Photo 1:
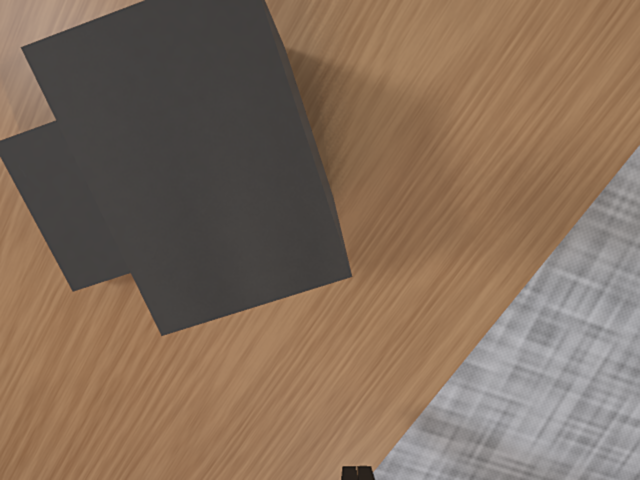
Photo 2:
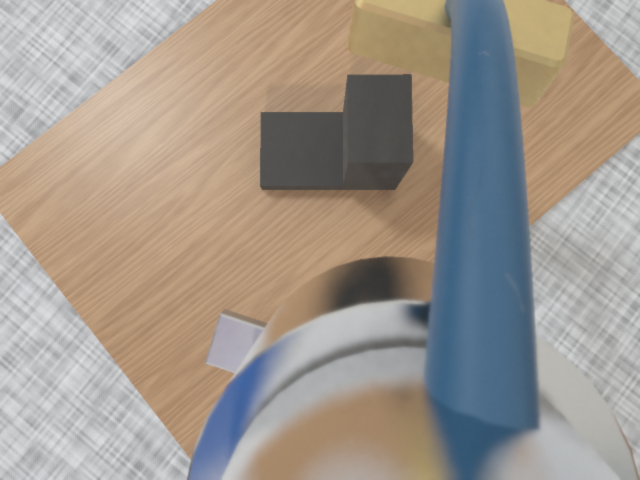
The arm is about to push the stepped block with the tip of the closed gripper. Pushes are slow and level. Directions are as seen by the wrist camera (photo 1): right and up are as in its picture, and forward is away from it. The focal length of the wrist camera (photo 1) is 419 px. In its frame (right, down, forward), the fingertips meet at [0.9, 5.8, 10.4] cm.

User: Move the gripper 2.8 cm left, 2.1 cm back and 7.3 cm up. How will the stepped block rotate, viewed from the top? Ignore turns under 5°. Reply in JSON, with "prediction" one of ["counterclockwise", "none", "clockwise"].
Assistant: {"prediction": "counterclockwise"}

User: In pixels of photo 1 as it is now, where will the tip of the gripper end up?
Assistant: [221, 163]

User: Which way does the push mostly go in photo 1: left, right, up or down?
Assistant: up

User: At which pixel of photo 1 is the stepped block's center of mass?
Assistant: [208, 162]
